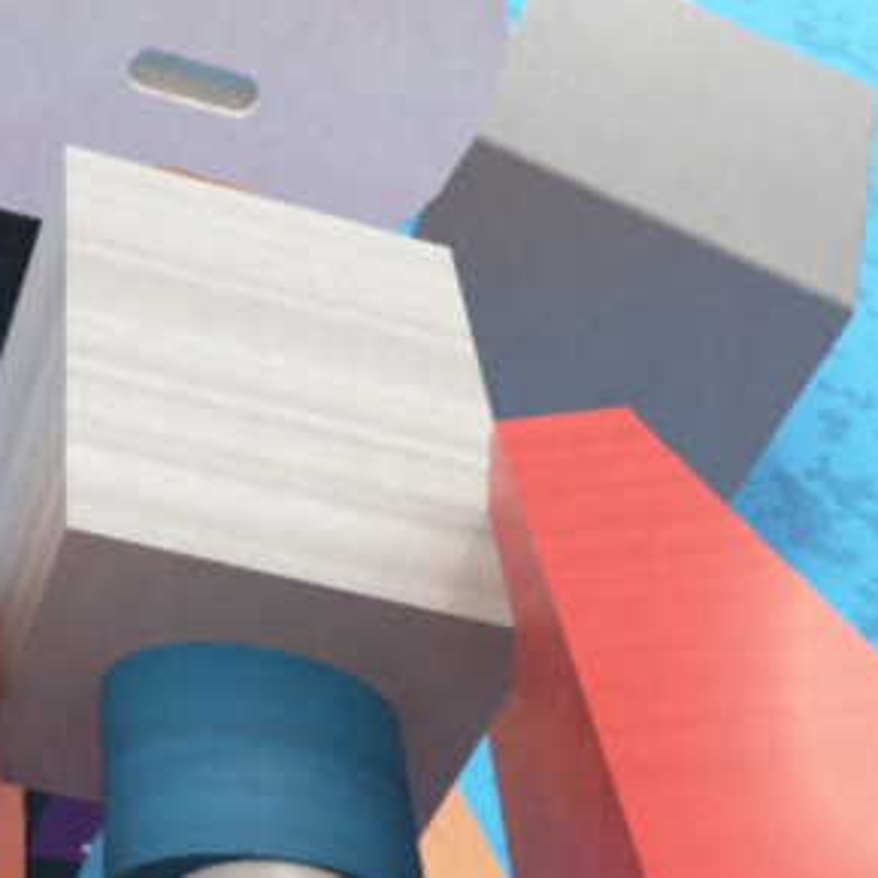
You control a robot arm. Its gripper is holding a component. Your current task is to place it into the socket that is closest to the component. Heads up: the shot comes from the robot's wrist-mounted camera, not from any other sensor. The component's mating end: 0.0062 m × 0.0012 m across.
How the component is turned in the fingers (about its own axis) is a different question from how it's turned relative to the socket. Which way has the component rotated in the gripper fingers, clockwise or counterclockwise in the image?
Clockwise
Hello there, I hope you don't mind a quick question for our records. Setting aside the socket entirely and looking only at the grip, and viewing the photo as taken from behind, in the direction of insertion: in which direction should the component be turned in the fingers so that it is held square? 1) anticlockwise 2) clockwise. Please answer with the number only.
1
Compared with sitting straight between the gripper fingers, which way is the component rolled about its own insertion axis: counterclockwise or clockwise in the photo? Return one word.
clockwise
